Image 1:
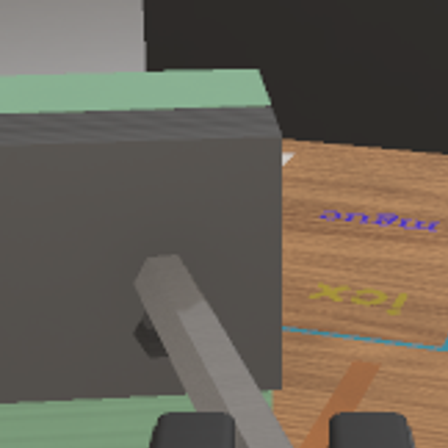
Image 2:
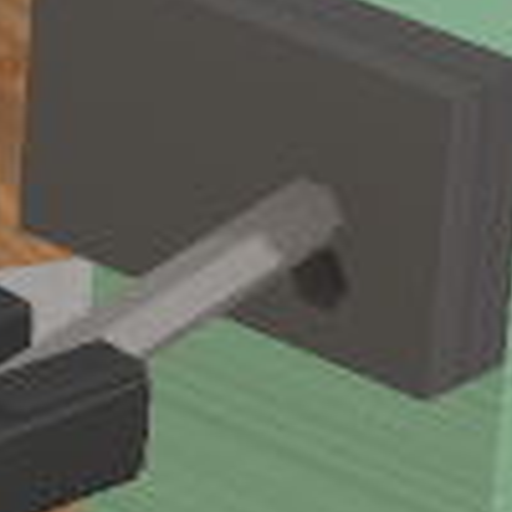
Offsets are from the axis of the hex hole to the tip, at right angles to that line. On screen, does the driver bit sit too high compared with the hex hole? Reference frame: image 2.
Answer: Yes
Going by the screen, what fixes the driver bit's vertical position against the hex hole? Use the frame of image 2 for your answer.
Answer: Bring it lower
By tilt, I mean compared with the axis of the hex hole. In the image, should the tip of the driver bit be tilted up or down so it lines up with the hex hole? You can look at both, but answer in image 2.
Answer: down
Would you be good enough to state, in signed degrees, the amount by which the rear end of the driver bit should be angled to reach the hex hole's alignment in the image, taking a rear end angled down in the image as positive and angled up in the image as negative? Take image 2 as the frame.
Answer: -5°
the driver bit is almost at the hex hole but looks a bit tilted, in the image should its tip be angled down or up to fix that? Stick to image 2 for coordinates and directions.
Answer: its tip should be angled down.
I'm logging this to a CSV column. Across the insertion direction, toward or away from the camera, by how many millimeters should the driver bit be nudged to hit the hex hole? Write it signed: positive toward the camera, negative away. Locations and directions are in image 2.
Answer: -4.9
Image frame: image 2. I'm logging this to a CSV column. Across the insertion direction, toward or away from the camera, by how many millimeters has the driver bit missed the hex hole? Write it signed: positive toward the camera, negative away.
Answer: 4.9
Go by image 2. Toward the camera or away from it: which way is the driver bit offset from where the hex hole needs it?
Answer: Toward
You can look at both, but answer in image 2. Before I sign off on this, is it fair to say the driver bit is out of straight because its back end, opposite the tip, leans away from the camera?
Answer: No
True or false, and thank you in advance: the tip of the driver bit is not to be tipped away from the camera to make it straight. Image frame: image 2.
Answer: True
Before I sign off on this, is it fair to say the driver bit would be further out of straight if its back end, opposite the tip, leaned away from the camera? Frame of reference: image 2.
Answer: No
